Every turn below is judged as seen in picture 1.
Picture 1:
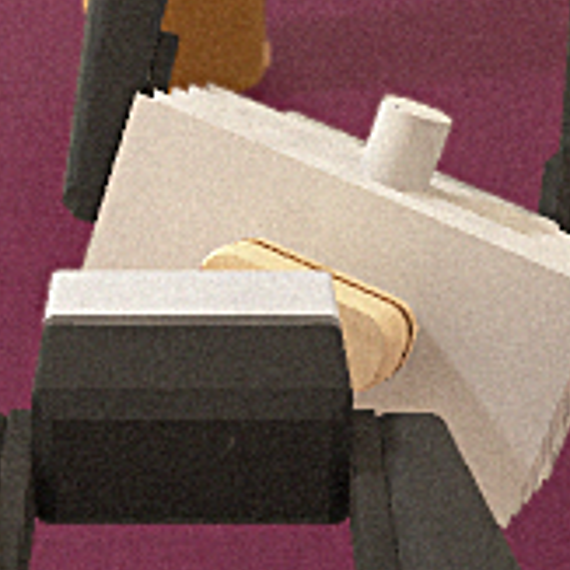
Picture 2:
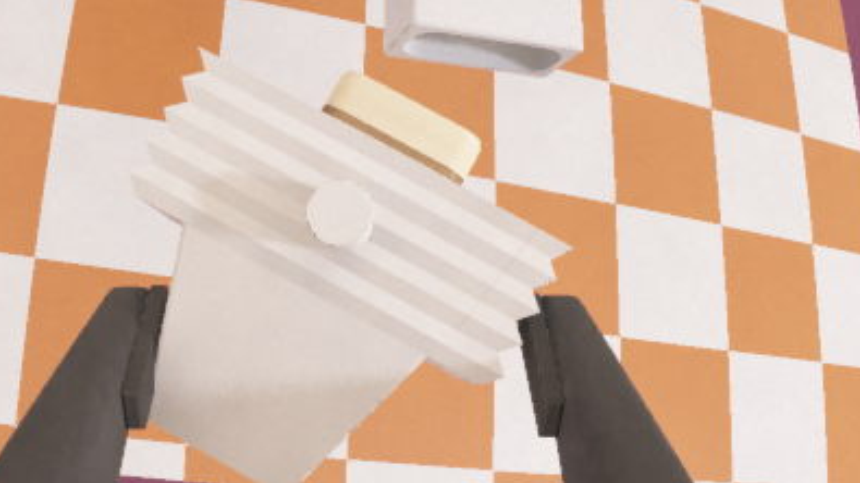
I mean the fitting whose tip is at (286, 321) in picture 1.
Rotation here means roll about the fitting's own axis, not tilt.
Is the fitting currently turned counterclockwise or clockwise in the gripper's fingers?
clockwise
